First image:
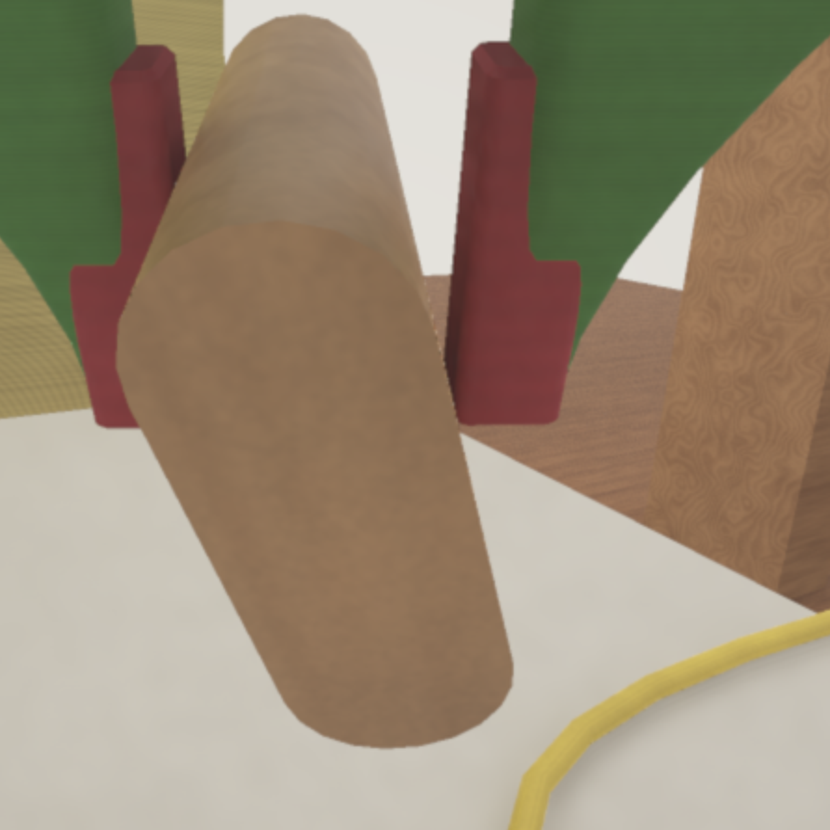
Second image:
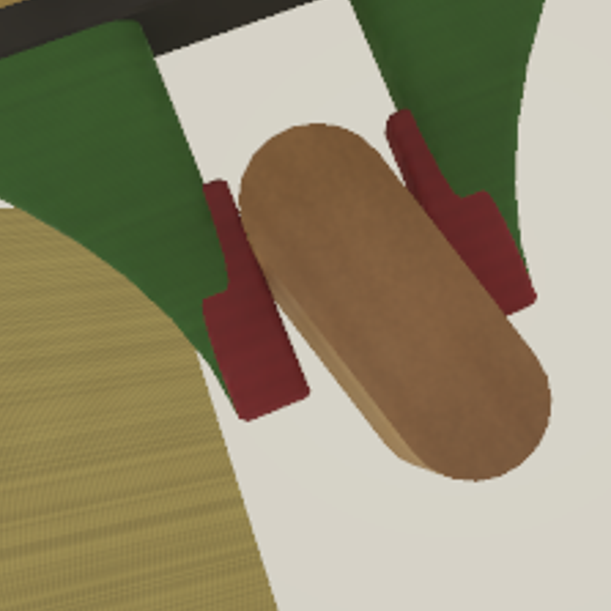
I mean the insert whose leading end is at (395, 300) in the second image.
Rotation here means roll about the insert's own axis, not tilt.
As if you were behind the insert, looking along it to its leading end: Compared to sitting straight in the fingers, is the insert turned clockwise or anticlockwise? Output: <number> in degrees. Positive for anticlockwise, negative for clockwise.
-15
